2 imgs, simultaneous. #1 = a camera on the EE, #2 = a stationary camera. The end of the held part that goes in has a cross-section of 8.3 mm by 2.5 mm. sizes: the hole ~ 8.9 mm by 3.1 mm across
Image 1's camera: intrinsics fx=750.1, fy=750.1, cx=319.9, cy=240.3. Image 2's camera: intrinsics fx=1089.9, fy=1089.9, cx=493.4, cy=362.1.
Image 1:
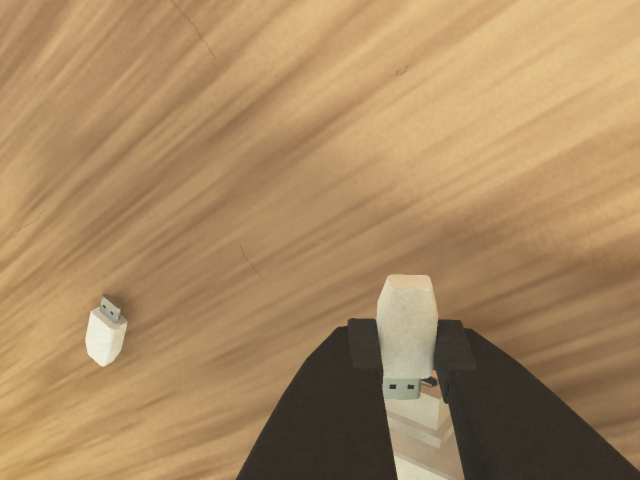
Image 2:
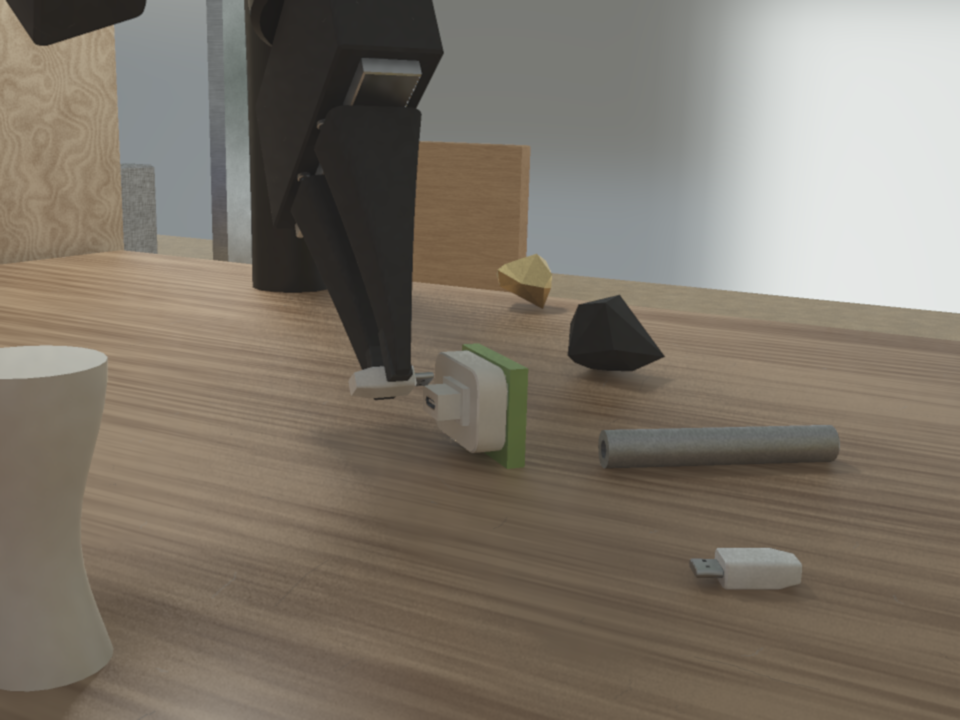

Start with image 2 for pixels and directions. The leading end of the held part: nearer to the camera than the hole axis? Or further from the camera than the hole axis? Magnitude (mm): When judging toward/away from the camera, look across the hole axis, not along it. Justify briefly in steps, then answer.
Image 2: tip at [430, 378], hole at [430, 402]
Image 1: tip at [400, 396], hole at [417, 377]
Let g be the gap along the axis, d the offset away from image 2's camera, and s the offset downward in image 2
s ≈ -8.0 mm
In image 2 it looks -0.6 mm out along the axis: 0.94 g + 0.34 d = -0.6
In image 1 it looks -3.2 mm across the axis (right is positive): 0.99 d + 0.15 s = -3.2
Solving: g = 0.1 mm, d = -2.0 mm
=> Nearer, 2.0 mm

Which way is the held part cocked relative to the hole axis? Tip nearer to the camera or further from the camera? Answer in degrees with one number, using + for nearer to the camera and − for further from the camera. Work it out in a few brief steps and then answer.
Tip at [430, 378]
20 mm back along its center line: [372, 382]
If it were straight, that would be at [372, 382]
The difference has a component of 0.0 px nearer to the camera
At about 0.9 px/mm, that's 0.0 / 0.9 = 0.0 mm
Its back end leans asin(0.0 / 20) = 0° that way
=> 0

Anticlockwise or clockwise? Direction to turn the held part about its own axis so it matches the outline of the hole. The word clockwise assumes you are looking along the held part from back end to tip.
Clockwise
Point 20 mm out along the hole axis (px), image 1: [425, 296]
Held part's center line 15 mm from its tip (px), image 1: [405, 334]
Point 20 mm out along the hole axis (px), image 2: [373, 407]
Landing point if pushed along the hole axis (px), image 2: [430, 378]
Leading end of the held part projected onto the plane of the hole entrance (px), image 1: [400, 396]

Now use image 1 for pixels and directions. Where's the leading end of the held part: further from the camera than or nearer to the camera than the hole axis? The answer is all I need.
Nearer

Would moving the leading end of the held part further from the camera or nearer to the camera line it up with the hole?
Further

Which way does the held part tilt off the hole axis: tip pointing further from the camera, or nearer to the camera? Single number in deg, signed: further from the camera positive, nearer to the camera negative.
0

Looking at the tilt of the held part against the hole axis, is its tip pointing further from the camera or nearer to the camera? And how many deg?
0°
